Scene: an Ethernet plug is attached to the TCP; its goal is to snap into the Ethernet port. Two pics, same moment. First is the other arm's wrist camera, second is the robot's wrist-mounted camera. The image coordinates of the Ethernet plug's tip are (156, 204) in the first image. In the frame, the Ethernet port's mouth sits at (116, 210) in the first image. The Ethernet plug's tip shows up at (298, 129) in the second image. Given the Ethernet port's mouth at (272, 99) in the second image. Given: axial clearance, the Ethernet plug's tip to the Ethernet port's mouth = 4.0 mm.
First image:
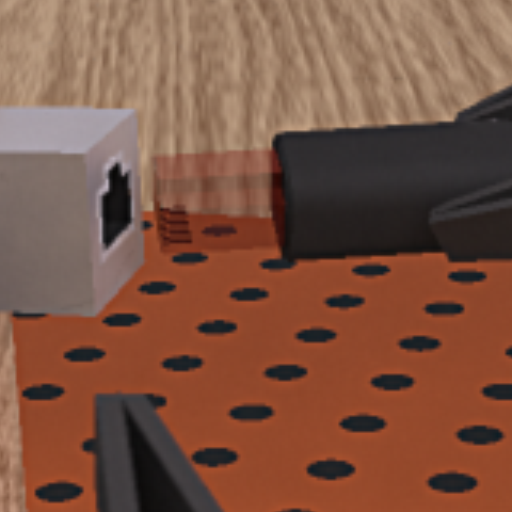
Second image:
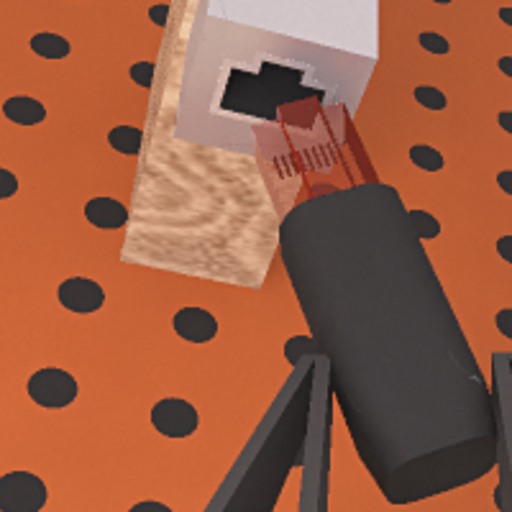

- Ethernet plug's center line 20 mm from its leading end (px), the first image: (319, 194)
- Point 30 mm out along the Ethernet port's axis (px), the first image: (361, 218)
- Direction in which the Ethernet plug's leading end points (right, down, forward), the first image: [-1.00, 0.06, 0.01]
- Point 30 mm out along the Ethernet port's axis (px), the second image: (257, 282)
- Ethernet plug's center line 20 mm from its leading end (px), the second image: (352, 256)
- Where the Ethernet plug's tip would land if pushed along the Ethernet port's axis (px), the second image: (299, 107)
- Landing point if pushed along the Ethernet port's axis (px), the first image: (124, 203)
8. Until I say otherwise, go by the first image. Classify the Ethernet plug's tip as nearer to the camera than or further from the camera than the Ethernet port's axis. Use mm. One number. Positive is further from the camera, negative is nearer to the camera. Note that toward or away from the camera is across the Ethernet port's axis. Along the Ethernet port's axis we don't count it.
3.5
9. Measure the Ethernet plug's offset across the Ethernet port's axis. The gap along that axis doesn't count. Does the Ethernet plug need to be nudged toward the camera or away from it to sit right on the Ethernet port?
Toward it
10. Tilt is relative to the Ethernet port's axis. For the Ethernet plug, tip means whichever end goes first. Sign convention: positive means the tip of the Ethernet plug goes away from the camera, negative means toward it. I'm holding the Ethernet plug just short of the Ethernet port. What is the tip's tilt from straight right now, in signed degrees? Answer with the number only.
-21
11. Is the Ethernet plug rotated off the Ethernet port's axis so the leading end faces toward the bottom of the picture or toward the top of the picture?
Down
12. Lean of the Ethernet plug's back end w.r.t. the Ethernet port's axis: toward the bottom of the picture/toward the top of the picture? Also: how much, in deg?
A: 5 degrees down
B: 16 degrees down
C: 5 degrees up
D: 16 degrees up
C
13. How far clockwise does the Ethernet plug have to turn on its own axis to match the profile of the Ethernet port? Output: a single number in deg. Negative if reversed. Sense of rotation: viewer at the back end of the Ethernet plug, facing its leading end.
19
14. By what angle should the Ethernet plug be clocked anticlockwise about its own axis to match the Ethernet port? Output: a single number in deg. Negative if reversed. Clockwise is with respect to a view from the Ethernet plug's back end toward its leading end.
-19
